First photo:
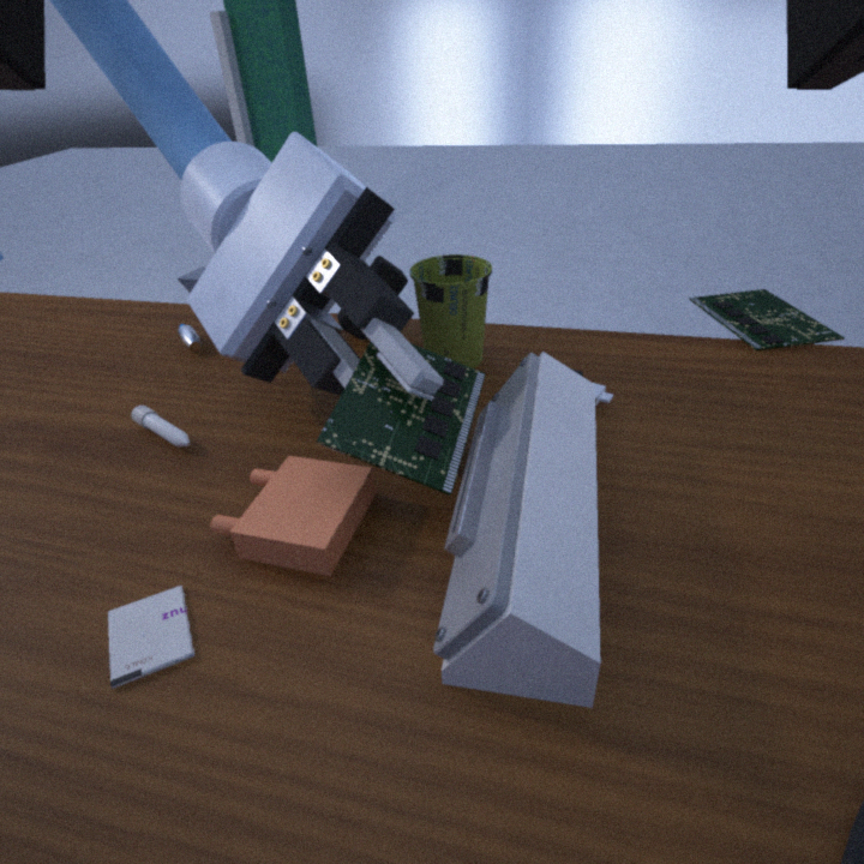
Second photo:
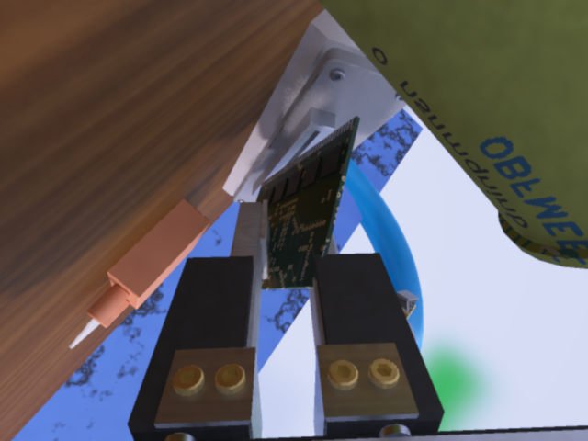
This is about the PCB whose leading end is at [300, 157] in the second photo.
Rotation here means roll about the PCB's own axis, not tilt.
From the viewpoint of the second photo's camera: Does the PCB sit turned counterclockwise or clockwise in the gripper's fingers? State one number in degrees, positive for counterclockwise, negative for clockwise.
-27
